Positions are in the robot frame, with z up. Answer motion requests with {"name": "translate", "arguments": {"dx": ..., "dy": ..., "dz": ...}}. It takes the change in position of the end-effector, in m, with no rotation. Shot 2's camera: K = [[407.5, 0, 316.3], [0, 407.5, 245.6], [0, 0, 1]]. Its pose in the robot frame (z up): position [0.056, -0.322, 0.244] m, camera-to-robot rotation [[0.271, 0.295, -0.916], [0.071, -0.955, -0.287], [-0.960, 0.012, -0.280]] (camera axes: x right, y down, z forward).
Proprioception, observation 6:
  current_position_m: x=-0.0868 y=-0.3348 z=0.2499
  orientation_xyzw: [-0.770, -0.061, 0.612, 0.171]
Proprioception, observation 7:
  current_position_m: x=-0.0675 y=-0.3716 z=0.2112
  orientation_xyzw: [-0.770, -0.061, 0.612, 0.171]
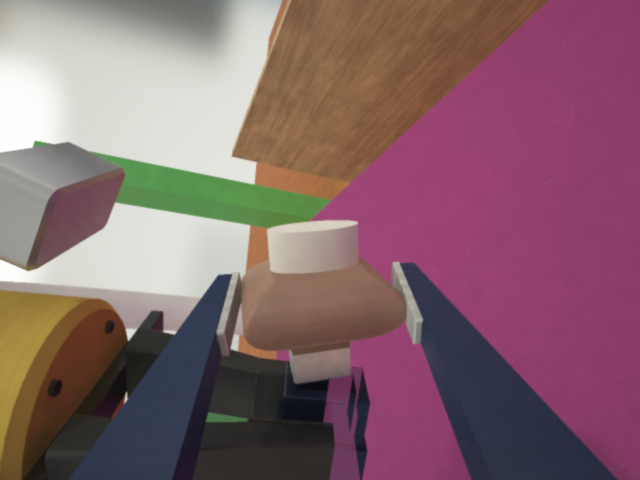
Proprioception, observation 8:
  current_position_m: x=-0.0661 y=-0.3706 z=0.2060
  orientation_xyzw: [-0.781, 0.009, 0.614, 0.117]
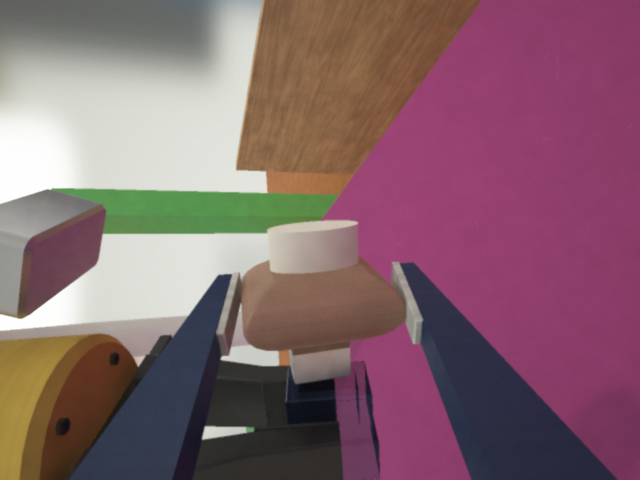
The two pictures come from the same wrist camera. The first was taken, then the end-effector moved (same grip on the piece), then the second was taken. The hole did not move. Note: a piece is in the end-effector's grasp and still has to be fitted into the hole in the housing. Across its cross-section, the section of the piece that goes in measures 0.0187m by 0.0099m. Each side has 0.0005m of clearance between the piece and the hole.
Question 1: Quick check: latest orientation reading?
[-0.781, 0.009, 0.614, 0.117]

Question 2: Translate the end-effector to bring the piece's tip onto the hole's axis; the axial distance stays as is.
{"name": "translate", "arguments": {"dx": 0.0016, "dy": 0.0003, "dz": -0.0020}}

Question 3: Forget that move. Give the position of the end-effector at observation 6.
x=-0.0868 y=-0.3348 z=0.2499

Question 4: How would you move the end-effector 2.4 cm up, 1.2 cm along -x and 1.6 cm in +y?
{"name": "translate", "arguments": {"dx": -0.0120, "dy": 0.0160, "dz": 0.0240}}
